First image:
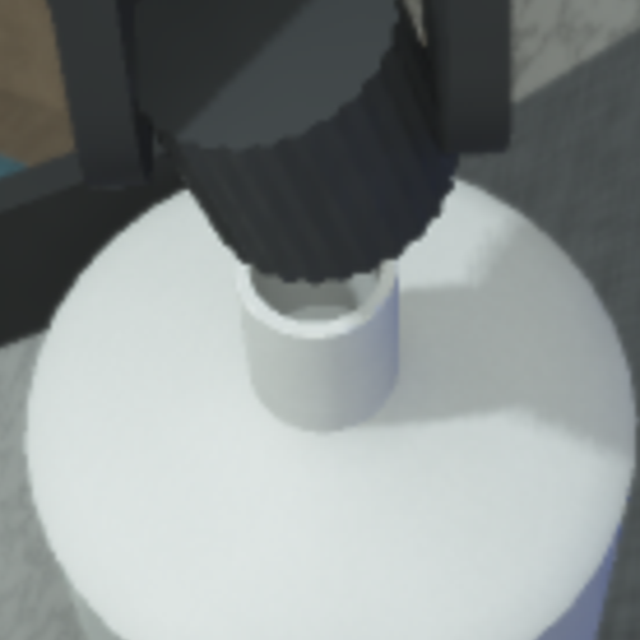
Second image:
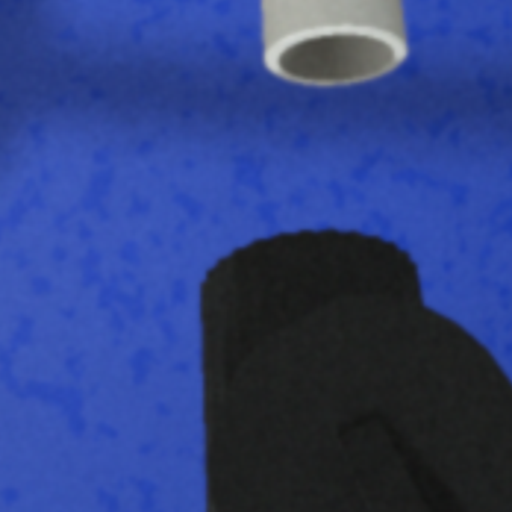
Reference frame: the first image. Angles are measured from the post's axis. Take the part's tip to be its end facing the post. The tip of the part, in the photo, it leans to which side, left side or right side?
right

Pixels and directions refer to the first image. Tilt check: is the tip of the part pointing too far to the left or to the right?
right

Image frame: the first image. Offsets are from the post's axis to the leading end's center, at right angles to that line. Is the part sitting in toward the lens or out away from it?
in

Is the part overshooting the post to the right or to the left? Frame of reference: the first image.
right
